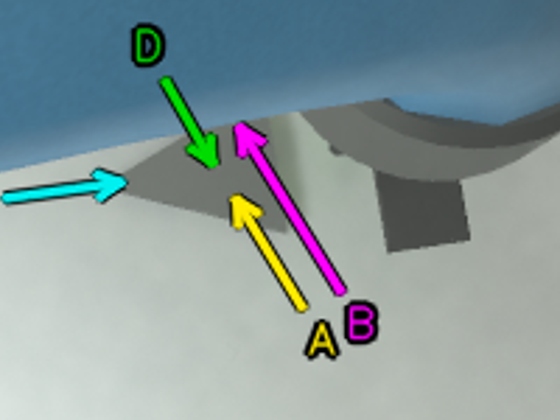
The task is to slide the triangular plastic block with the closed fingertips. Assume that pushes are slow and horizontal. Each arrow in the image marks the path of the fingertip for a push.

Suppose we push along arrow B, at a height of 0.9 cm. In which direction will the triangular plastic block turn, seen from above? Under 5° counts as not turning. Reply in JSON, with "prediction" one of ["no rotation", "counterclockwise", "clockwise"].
{"prediction": "counterclockwise"}
